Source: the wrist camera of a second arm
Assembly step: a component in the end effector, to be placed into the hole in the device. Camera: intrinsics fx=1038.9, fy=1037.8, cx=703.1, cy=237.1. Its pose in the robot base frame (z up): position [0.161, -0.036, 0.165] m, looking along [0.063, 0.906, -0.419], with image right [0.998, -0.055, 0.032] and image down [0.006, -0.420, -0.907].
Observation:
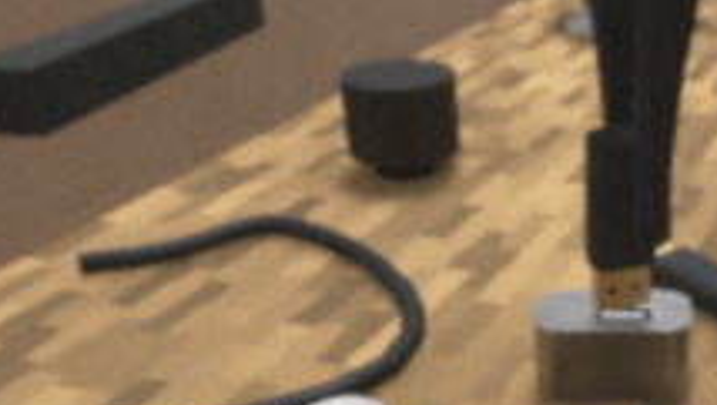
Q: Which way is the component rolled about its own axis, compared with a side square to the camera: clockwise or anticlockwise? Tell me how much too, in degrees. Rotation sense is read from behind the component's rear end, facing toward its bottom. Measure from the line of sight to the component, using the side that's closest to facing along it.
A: Hard to tell from this view: somewhere between 1° clockwise and 28° anticlockwise. I'd look again from closer, or from another side.
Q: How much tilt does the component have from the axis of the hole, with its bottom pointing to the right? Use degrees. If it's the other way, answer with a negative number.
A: 0
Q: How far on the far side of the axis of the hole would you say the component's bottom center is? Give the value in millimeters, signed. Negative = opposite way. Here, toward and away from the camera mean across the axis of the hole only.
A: -2.3
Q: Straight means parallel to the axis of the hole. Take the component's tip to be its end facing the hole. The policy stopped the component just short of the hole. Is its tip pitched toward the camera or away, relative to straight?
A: Its tip is pitched away from the camera.
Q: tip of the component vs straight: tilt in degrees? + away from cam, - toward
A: +8°
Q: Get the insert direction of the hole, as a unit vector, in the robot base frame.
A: [0.00, 0.00, -1.00]
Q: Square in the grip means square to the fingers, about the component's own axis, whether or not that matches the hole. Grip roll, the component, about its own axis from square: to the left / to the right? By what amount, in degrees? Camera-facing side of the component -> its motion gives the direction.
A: Unclear from this view: somewhere between 8° left and 21° right. I'd look again from closer, or from another side.
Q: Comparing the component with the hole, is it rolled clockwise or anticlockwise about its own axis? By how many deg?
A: Can't tell exactly from this view: somewhere between 6° clockwise and 23° anticlockwise. I'd look again from closer, or from another side.
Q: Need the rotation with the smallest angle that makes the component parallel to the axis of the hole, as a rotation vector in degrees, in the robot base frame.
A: [-8, -1, 0]
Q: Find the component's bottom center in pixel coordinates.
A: [620, 304]
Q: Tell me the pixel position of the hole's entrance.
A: [623, 313]
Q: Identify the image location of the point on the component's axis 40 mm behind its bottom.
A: [622, 141]
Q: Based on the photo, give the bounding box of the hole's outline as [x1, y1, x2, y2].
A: [594, 307, 652, 319]
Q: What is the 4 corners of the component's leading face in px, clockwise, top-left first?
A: [591, 303], [643, 293], [650, 305], [597, 315]
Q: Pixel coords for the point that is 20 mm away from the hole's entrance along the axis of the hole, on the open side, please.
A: [623, 231]
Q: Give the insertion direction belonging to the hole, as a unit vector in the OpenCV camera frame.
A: [-0.03, 0.91, 0.42]
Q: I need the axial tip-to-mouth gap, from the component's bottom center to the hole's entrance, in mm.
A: 3.5 mm
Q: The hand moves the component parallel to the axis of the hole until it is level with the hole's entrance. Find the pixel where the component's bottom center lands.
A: [620, 318]
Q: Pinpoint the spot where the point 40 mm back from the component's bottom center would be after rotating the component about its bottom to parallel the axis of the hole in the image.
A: [620, 130]
